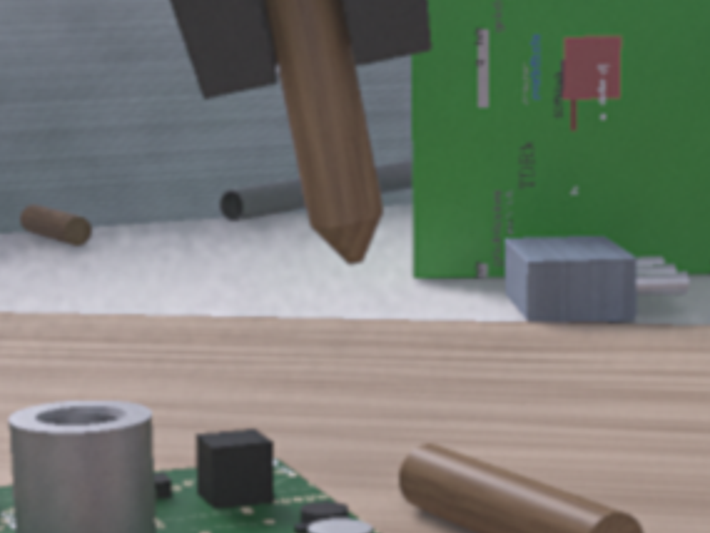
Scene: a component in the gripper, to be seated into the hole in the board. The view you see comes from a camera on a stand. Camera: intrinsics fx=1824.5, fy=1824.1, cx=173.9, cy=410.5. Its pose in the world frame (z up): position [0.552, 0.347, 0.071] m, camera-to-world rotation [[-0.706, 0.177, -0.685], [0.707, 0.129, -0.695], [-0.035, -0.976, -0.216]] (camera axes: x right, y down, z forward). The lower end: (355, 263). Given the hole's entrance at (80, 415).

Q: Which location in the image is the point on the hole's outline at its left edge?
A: (41, 416)
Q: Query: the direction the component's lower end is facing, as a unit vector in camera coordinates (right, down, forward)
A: [0.21, 0.95, 0.22]
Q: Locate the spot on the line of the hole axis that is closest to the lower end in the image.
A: (73, 274)
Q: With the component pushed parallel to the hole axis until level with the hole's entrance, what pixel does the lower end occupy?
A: (357, 403)
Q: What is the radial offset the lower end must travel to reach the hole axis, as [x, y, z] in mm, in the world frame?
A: [24.4, -22.6, 0.0]
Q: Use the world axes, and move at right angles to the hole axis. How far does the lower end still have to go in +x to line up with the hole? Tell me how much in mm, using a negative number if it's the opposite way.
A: 24.4
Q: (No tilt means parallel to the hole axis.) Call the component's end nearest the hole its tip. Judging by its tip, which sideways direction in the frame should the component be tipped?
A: Left
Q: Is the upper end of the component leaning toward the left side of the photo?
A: Yes
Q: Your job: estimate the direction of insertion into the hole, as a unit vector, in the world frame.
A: [0.00, 0.00, -1.00]
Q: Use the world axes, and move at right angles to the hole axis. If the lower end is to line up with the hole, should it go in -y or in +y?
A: -y
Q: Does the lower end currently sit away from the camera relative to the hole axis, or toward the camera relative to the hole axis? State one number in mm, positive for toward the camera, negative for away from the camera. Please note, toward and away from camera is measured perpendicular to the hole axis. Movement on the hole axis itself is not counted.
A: -1.9
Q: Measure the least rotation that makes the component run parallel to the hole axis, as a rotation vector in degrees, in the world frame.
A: [-7, -8, 0]
